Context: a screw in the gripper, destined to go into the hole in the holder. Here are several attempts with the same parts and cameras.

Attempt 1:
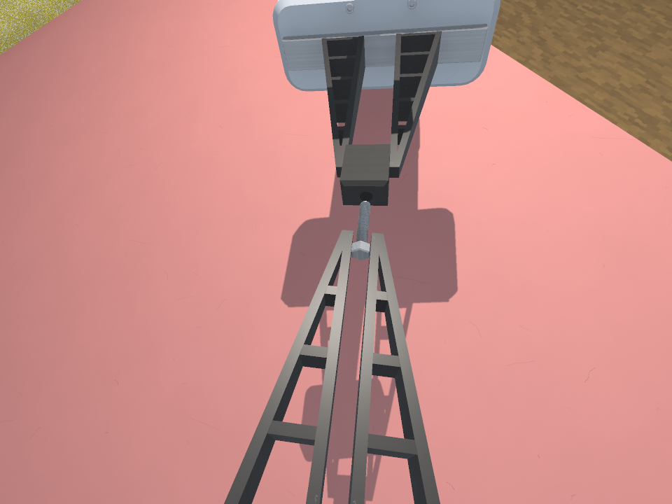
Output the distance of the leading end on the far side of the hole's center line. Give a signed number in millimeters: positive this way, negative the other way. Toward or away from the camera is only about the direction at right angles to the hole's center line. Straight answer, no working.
0.1

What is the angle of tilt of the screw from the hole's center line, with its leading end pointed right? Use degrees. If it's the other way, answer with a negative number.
0

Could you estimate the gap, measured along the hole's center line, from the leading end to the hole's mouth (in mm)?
4.1 mm

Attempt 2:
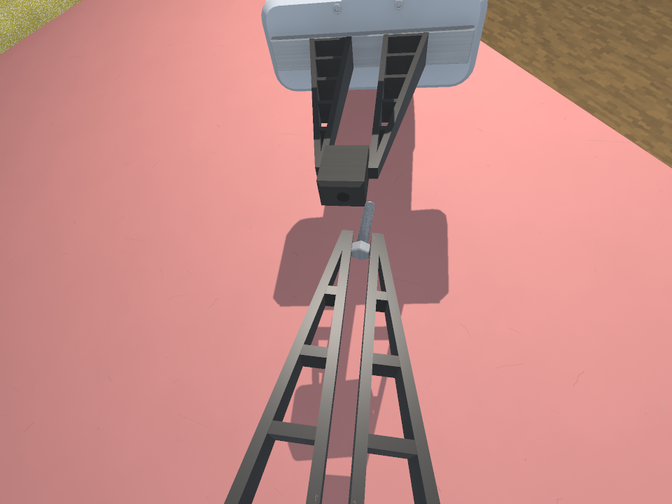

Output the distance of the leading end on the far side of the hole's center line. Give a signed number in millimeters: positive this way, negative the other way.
-0.8

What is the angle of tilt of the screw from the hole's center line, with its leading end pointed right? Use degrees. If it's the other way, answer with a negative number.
4

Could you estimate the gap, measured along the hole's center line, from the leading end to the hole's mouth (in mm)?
2.8 mm

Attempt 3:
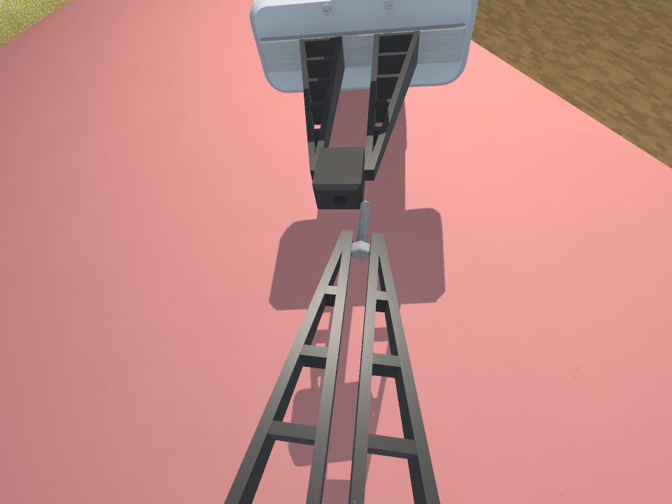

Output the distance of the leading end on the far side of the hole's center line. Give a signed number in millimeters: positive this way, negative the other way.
0.6

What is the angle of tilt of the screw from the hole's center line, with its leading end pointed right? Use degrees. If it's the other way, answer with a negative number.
1

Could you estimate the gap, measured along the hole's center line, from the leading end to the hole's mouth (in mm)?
0.2 mm

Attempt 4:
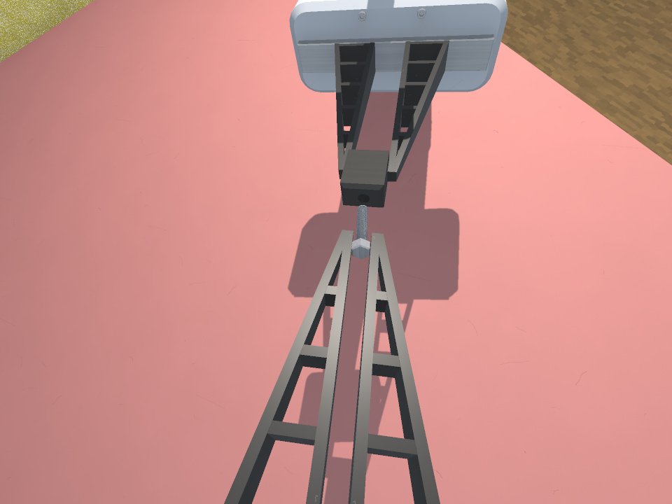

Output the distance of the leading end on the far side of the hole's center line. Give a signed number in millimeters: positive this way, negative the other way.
-7.0

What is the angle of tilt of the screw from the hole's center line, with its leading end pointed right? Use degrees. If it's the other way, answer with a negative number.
-5

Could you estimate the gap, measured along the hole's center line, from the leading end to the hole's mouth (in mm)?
11.7 mm

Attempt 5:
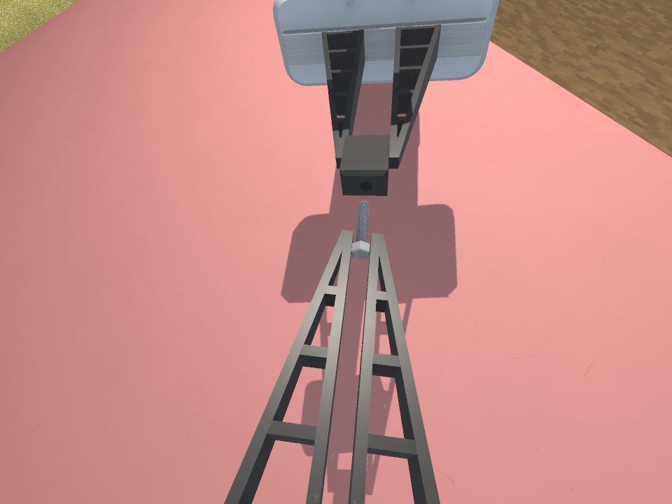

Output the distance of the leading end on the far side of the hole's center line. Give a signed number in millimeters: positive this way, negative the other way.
1.8

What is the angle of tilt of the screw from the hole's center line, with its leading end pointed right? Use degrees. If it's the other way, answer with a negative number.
-1

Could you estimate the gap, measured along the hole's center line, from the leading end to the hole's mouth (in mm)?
7.7 mm

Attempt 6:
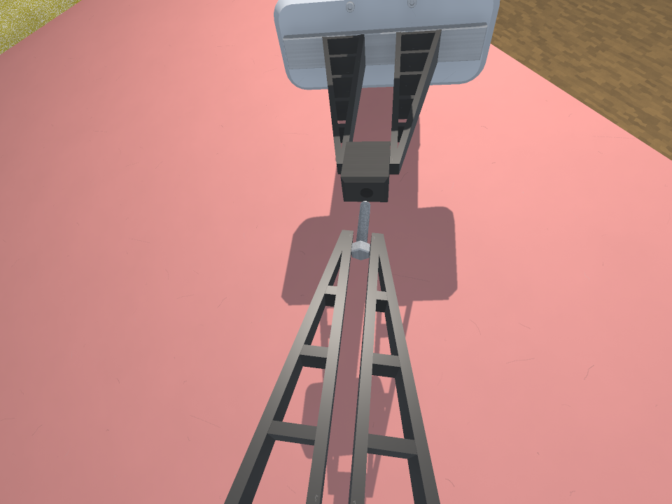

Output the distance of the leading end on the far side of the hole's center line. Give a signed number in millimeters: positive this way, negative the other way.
0.0

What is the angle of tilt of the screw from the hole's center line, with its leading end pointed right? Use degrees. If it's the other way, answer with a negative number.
0

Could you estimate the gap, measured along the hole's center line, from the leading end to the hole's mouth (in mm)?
6.1 mm

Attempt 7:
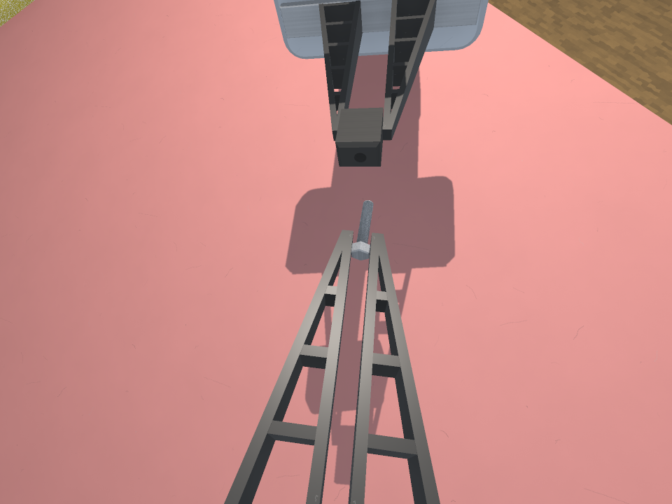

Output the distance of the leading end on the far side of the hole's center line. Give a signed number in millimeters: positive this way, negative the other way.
-0.1

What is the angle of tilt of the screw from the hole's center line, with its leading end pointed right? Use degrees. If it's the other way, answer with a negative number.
3

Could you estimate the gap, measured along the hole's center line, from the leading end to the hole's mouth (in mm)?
23.7 mm

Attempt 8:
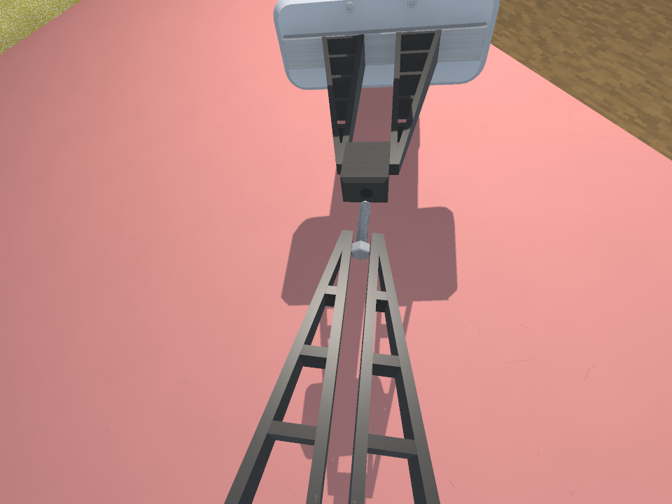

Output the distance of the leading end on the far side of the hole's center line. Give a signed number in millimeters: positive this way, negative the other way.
0.2

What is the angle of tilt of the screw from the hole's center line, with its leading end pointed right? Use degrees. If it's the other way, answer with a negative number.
0

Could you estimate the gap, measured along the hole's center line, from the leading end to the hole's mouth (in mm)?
5.7 mm
